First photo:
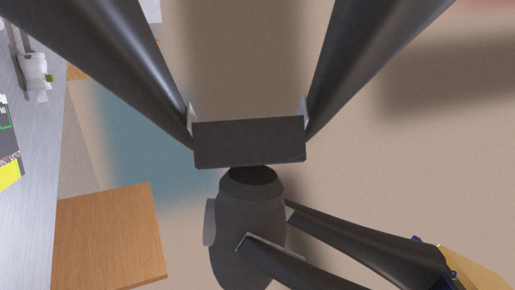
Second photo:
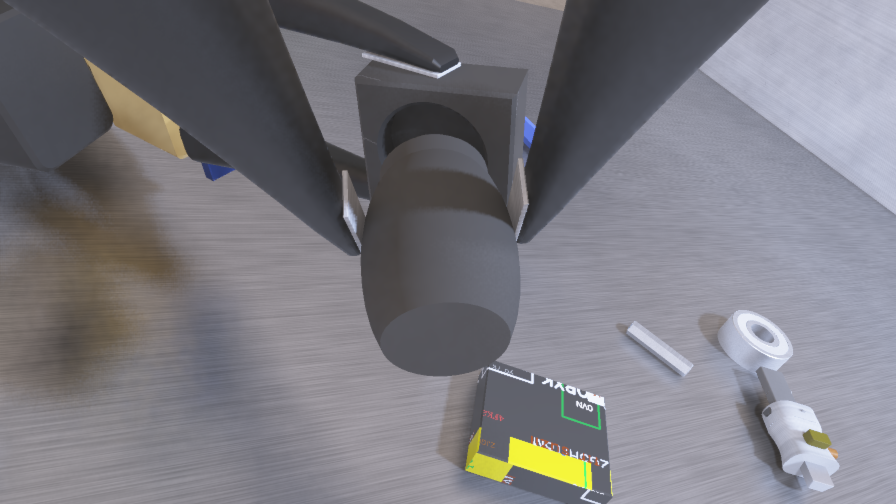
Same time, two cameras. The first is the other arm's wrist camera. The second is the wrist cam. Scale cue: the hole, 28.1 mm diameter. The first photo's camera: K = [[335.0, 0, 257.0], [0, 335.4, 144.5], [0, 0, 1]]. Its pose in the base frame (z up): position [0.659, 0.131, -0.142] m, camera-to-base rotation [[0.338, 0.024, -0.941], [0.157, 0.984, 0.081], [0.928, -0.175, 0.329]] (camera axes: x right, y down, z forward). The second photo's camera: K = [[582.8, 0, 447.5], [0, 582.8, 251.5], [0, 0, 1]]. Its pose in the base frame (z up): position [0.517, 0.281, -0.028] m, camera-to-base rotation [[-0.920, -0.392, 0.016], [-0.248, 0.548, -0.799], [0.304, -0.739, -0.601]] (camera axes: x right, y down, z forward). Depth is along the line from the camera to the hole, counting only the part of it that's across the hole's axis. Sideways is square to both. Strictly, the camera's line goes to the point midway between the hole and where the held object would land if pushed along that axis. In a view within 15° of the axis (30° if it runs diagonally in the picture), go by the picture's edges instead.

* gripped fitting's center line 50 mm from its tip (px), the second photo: (444, 330)

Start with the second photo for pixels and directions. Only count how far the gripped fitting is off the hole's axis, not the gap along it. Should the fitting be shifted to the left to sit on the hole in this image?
Yes

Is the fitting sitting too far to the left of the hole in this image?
No
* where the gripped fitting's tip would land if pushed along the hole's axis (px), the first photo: (251, 160)
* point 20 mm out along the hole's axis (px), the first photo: (254, 210)
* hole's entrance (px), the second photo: (431, 156)
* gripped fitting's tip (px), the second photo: (433, 166)
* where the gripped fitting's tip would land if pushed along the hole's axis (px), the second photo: (439, 156)

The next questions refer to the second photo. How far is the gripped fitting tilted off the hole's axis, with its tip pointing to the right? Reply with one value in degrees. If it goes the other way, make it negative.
-21.0

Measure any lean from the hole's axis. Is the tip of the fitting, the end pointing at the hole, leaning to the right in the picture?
No

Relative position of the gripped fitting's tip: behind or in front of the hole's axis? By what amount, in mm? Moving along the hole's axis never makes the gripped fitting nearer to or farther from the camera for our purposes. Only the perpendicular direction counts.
in front, 1.3 mm
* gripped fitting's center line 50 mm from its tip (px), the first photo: (243, 270)
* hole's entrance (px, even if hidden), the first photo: (250, 160)
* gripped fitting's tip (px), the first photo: (252, 173)

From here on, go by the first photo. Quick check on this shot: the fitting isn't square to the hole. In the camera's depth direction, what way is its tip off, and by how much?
Toward the camera, 19.5°

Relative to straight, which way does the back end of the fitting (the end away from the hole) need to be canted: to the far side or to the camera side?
Camera side
